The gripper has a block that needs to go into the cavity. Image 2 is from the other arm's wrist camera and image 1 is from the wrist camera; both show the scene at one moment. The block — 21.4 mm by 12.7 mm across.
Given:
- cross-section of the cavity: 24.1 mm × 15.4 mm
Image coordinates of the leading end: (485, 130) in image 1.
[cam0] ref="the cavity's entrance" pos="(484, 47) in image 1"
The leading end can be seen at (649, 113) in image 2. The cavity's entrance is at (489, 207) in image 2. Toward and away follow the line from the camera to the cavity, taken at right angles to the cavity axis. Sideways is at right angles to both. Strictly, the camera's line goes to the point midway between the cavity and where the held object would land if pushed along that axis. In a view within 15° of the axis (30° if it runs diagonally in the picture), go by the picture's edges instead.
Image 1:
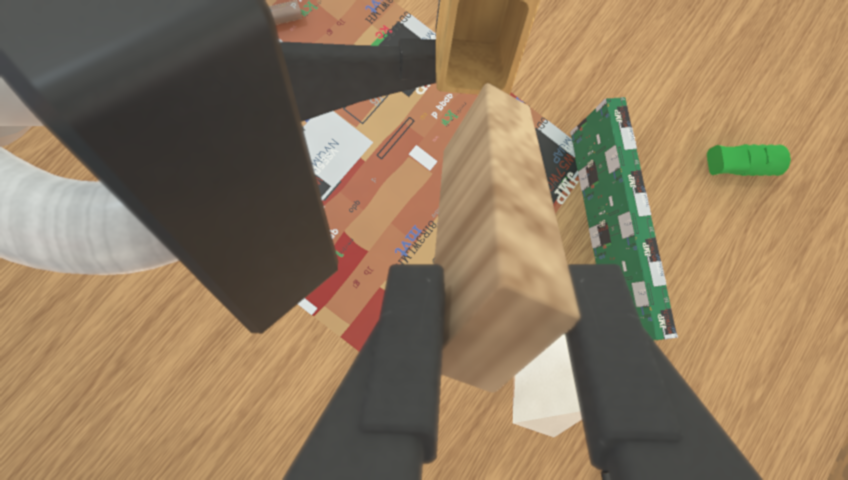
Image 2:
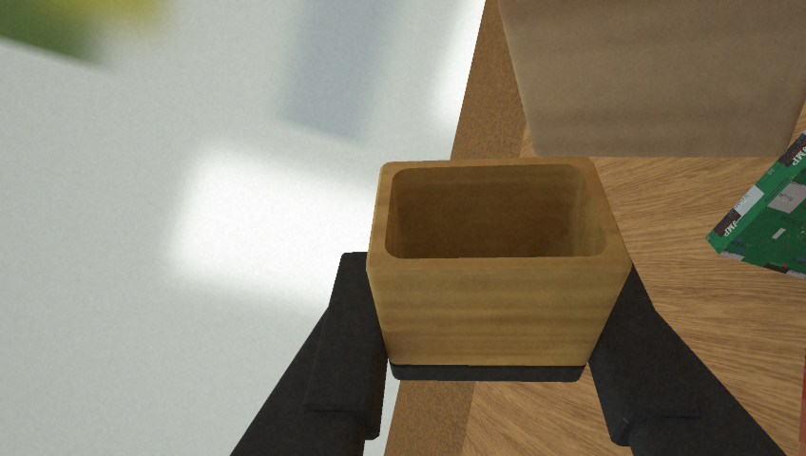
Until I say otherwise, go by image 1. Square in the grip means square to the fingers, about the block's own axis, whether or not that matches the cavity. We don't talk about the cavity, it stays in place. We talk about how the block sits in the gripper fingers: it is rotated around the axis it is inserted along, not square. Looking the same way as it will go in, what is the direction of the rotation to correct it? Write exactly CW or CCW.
CCW

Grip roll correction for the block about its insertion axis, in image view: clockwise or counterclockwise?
counterclockwise

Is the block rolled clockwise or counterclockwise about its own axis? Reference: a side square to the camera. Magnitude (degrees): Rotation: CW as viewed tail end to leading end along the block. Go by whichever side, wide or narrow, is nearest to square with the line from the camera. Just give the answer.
Clockwise, 35°

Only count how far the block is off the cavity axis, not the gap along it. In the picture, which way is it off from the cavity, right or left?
left

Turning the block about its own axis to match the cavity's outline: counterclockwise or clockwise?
Counterclockwise

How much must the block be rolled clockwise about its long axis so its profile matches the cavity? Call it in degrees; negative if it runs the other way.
-21

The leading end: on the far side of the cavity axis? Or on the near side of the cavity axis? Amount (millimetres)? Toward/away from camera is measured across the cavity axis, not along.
Far side, 16.2 mm

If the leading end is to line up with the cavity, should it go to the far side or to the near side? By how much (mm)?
Near side, 16.2 mm

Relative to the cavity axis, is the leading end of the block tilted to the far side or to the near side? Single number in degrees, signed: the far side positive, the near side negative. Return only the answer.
+18

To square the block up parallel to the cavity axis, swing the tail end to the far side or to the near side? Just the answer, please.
Far side

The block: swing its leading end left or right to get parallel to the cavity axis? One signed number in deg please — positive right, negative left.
-1

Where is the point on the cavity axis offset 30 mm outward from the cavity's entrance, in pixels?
(494, 143)

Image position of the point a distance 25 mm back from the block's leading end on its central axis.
(488, 186)

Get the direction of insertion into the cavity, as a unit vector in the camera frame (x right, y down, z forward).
[-0.01, -0.84, 0.54]

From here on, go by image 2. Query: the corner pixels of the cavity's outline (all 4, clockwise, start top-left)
(393, 168), (580, 163), (612, 256), (382, 259)

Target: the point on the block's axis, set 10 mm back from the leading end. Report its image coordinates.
(652, 25)

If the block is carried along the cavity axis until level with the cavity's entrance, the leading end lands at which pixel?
(622, 186)

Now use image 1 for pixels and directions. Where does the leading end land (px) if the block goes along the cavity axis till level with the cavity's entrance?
(482, 102)
